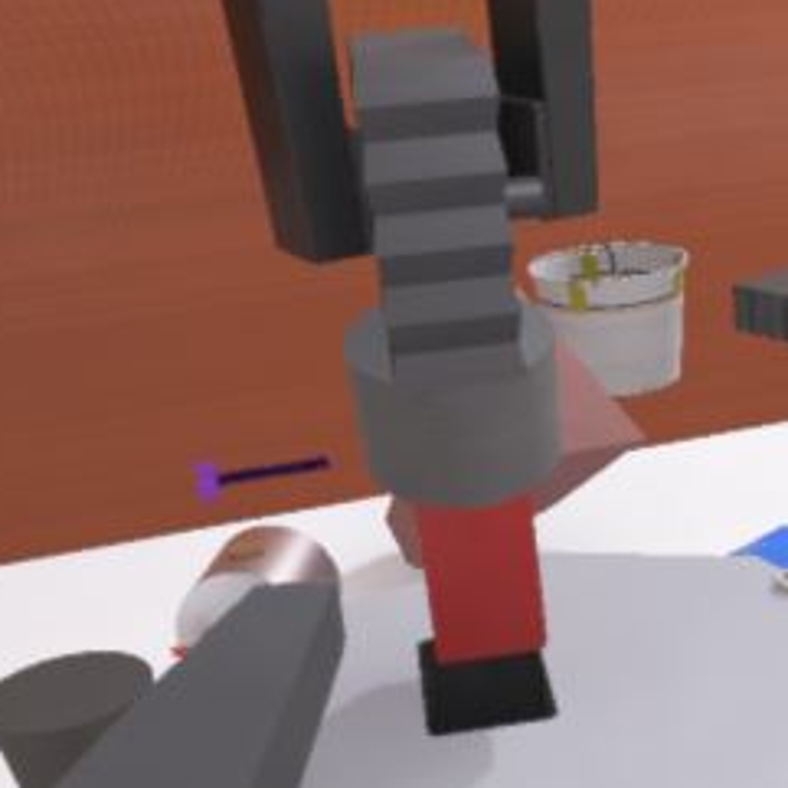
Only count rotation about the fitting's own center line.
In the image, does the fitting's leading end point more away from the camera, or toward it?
Away
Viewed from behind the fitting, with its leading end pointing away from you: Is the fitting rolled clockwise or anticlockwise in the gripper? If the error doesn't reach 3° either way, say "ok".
Clockwise
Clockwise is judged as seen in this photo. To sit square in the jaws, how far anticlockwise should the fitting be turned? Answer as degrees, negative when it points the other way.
21.1
